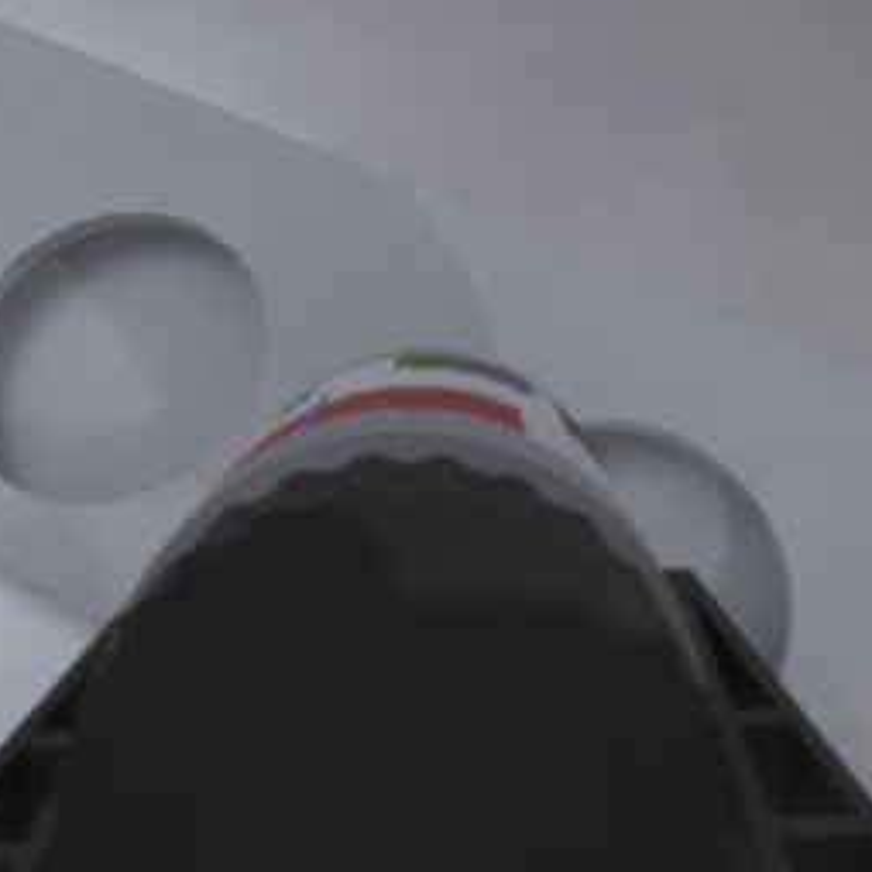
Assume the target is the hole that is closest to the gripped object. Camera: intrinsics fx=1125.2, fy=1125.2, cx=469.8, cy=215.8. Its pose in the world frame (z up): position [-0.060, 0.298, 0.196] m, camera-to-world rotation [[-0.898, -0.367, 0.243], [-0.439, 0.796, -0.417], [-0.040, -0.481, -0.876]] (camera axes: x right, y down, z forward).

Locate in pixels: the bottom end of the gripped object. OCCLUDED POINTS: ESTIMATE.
(426, 536)

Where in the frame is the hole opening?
(612, 590)

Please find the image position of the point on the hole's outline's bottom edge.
(624, 788)

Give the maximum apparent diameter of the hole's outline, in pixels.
374 px

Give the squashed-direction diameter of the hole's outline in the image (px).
349 px

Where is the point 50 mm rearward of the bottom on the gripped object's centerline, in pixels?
(408, 686)

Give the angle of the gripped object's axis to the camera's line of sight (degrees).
16 degrees

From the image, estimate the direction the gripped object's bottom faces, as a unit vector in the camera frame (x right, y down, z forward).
[-0.01, 0.00, 1.00]

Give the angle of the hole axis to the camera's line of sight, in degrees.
11 degrees

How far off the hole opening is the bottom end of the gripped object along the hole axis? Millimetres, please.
Hard to tell from nearly end-on: about 13 to 32 mm. A look from the side would settle it.

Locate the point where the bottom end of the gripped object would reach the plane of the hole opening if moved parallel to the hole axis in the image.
(435, 566)

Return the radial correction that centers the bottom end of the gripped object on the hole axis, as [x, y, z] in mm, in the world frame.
[-26.3, -8.6, 0.0]

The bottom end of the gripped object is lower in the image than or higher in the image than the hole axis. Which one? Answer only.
Higher

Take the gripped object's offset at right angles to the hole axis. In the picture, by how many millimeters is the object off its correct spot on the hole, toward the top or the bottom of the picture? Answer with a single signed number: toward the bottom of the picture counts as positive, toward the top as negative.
-3.8 mm

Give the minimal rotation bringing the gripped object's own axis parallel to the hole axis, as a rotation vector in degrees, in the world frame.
[25, 15, 0]

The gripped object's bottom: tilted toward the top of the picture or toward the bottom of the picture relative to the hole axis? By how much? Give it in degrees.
Up, 29 degrees

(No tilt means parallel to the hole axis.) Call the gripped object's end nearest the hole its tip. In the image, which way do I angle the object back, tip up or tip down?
Tip down

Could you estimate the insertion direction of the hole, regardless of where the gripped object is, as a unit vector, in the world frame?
[0.00, 0.00, -1.00]

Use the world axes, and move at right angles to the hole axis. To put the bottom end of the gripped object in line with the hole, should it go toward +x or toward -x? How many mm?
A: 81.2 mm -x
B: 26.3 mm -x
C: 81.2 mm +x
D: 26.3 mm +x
B

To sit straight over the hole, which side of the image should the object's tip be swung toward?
Right

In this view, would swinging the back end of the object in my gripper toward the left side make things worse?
No

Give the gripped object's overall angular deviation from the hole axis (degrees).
29 degrees
